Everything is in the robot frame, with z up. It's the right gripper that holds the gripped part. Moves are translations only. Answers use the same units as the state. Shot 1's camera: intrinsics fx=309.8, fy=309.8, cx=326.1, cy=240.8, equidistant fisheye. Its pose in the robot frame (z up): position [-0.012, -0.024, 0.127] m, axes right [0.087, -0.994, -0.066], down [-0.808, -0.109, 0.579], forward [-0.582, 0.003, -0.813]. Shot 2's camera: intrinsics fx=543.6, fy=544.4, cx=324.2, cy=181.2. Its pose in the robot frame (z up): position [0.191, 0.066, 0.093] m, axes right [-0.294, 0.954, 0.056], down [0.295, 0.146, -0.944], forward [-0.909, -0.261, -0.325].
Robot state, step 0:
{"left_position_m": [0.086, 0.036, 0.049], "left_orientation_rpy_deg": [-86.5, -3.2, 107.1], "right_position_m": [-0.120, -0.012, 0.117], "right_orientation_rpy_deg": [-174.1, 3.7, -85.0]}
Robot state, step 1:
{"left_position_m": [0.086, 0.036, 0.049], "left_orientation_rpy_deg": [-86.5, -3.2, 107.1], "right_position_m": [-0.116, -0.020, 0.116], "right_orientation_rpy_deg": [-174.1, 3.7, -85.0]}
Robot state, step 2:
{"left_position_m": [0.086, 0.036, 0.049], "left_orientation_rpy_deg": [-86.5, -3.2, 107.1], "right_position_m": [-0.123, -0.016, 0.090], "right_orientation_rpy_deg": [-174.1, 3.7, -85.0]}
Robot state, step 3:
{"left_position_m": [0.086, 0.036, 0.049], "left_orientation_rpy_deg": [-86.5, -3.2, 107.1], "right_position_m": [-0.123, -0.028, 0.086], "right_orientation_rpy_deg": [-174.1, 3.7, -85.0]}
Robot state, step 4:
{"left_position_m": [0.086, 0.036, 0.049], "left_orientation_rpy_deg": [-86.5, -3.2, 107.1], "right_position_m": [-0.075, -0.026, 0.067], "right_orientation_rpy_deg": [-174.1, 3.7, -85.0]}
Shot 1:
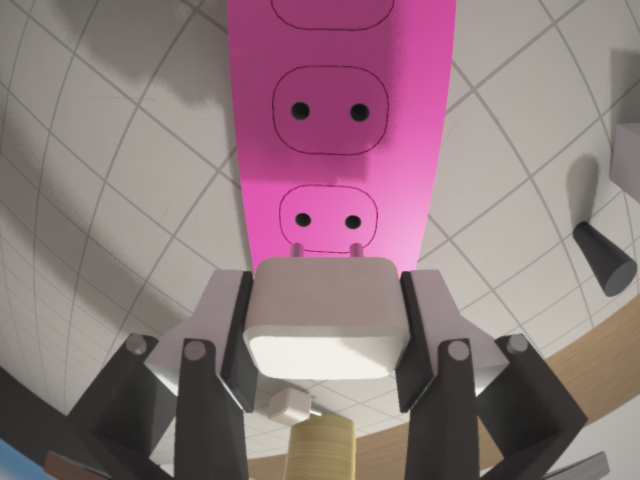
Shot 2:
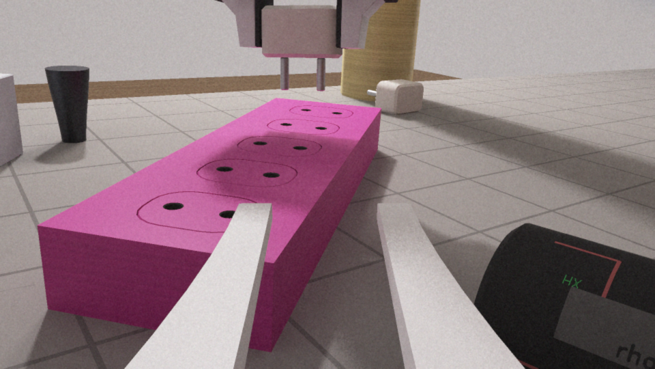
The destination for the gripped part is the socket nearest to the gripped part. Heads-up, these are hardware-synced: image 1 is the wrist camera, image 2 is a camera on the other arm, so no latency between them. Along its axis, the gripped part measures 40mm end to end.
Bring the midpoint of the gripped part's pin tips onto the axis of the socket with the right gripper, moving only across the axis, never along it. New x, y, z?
[-0.077, -0.025, 0.067]
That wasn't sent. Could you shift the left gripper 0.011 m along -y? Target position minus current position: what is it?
[0.000, -0.011, 0.000]
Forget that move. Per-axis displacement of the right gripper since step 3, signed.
[0.048, 0.002, -0.019]
